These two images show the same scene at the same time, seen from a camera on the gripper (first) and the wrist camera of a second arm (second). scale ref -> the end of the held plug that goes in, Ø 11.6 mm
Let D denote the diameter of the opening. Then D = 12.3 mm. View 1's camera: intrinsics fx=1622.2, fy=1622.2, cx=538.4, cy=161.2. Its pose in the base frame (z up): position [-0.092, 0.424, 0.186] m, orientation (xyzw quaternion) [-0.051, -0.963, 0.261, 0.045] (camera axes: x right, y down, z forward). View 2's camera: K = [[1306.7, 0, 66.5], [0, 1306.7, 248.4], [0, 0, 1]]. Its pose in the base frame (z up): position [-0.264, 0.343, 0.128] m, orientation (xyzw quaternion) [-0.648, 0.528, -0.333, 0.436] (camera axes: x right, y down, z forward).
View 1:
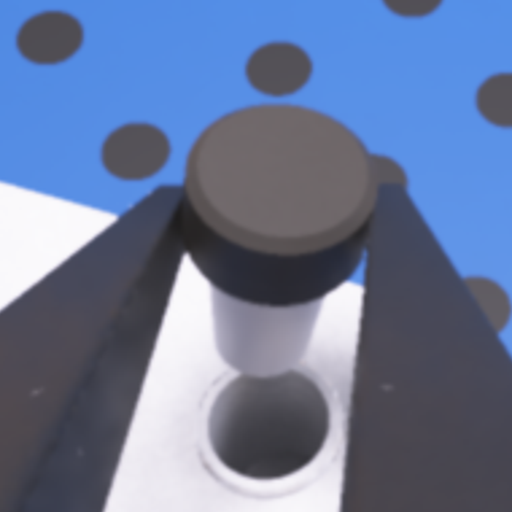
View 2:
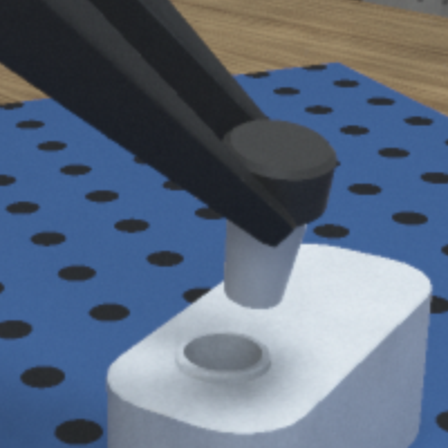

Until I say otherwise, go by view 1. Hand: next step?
Swing the held plug's back end 10° left and 6° towards the camera, pivoting on its leading end. Move the held plug 1.1 mm left and 4.4 mm towards the camera. Then slide it straight in.
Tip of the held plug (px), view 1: (261, 335)
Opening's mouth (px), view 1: (268, 422)
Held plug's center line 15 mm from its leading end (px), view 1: (273, 244)
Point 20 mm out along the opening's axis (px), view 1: (250, 340)
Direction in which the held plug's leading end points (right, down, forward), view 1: [-0.20, 0.62, 0.75]
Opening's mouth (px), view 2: (222, 352)
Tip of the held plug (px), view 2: (253, 291)
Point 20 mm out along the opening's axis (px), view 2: (225, 234)
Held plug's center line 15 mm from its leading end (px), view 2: (268, 208)
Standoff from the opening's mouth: 11.1 mm
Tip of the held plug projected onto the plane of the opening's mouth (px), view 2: (251, 355)
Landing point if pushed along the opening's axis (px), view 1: (270, 380)
